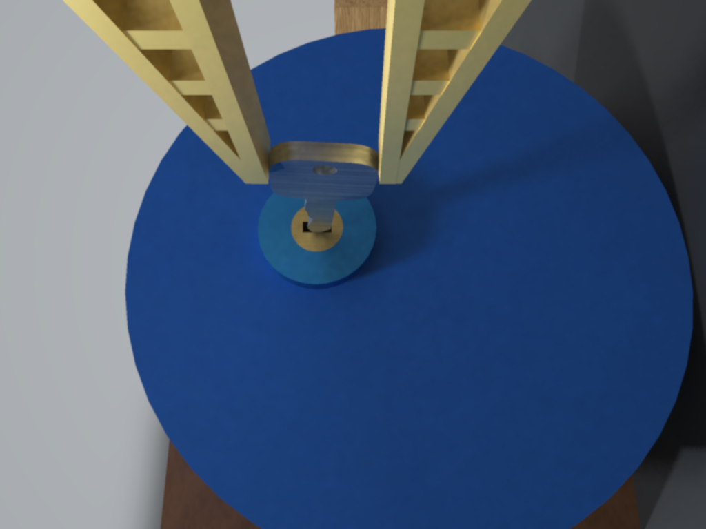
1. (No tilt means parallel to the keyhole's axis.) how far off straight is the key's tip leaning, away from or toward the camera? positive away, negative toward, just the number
+7°
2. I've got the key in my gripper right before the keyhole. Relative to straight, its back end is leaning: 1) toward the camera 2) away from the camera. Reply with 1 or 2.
1
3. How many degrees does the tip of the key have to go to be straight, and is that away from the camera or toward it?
7°, toward the camera
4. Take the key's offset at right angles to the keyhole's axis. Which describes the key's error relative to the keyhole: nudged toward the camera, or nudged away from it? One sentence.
It's nudged toward the camera.
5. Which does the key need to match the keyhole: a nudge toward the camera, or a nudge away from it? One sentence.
It needs a nudge away from the camera.
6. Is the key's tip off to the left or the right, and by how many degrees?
The left, 5°
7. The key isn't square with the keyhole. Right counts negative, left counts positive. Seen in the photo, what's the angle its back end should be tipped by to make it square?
5°
